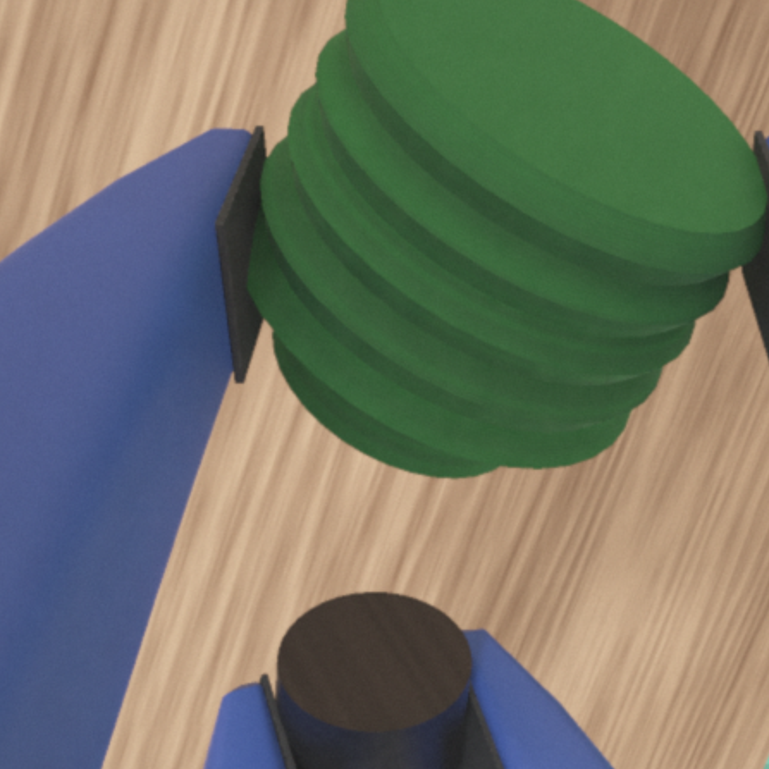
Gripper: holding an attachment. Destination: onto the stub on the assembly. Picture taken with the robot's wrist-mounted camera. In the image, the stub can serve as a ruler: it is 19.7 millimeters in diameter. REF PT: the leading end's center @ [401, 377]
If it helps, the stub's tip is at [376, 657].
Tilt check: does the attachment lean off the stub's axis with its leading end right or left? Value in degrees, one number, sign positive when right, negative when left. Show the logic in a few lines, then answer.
Leading end at [401, 377]
30 mm back along its center line: [561, 119]
If it were straight, that would be at [431, 67]
The difference has a component of 134.5 px right
At about 12.46 px/mm, that's 134.5 / 12.46 = 10.8 mm
Its tail end leans asin(10.8 / 30) = 21° that way, so its leading end points left
Final answer: -21
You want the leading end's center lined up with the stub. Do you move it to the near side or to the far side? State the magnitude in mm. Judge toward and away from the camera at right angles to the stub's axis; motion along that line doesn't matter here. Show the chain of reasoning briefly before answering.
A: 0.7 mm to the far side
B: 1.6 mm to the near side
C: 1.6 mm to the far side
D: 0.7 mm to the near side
Leading end at [401, 377], stub at [376, 657]
Gap along the axis ≈ 33.4 mm
Pushed straight on, it lands at [375, 646]
Its miss has a component of 11.3 px to the far side
Scale that way ≈ 7.06 px/mm
Offset = 11.3 / 7.06 = 1.6 mm
Final answer: B
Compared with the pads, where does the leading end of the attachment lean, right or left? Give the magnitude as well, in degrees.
28° left
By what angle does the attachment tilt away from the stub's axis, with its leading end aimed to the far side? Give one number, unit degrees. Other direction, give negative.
5
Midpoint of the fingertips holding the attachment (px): [513, 201]
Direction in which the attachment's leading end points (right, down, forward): [-0.52, 0.72, 0.46]
